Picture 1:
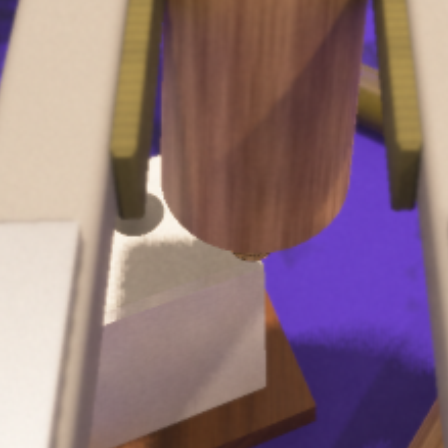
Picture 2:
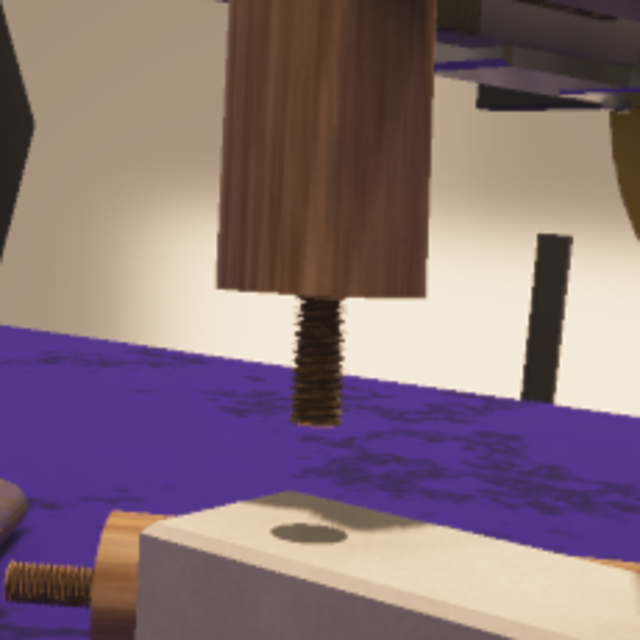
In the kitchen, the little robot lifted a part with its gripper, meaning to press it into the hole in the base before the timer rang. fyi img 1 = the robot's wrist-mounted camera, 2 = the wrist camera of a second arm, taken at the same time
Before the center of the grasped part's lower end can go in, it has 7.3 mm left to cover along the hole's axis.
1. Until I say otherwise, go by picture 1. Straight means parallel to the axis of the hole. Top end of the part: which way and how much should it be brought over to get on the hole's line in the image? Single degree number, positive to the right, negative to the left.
-3°
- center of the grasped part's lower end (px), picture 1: [251, 242]
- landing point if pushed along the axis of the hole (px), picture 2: [311, 489]
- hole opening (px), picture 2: [309, 533]
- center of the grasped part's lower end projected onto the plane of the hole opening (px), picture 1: [252, 275]
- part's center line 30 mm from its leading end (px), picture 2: [327, 135]
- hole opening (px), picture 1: [136, 213]
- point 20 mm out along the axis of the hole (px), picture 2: [324, 320]
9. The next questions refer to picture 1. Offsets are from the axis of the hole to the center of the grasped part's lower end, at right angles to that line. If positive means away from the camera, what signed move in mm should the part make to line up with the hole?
+12 mm
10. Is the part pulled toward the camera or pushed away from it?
pulled
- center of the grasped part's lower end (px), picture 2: [315, 423]
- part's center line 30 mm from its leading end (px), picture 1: [261, 80]
